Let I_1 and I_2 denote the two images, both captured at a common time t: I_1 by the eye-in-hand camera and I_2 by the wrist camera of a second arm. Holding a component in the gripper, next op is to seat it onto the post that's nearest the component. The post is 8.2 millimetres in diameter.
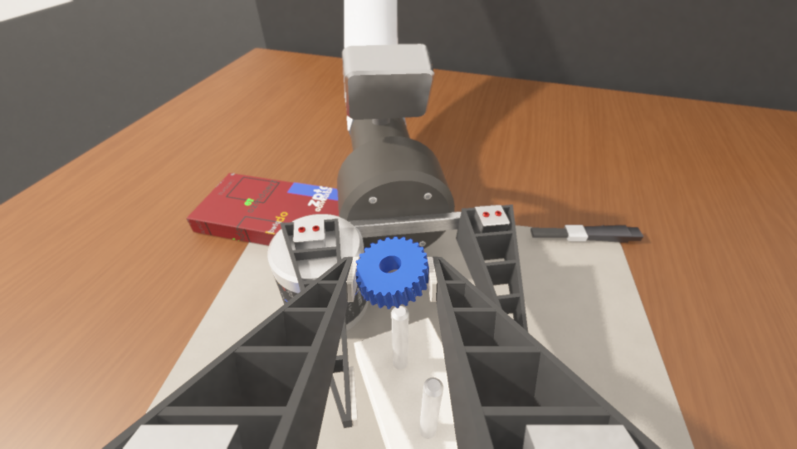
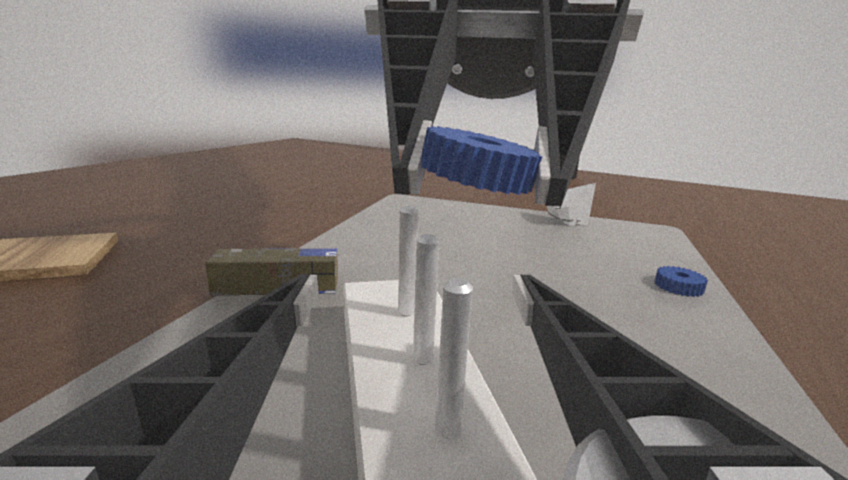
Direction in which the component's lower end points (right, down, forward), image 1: [0.18, 0.71, 0.68]
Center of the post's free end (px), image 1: (400, 311)
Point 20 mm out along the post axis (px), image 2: (463, 211)
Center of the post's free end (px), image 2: (458, 282)
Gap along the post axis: 28.9 mm
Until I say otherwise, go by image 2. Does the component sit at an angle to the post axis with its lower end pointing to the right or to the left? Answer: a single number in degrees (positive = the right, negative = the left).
-10
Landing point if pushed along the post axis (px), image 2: (467, 277)
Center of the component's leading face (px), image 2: (475, 175)
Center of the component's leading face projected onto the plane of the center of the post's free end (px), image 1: (395, 317)
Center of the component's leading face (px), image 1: (394, 278)
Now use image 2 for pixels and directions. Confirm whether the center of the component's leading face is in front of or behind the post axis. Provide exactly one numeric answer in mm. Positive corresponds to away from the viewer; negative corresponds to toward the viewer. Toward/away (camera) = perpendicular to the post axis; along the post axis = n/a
3.3
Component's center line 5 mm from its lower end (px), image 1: (392, 270)
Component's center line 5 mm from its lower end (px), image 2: (480, 156)
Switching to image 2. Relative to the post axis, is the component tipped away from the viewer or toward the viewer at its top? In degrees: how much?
0°
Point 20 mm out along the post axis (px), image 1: (400, 285)
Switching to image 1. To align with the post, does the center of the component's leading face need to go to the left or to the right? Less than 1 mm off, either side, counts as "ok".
Right
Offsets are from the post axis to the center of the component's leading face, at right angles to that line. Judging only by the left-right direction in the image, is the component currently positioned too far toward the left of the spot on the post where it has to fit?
Yes
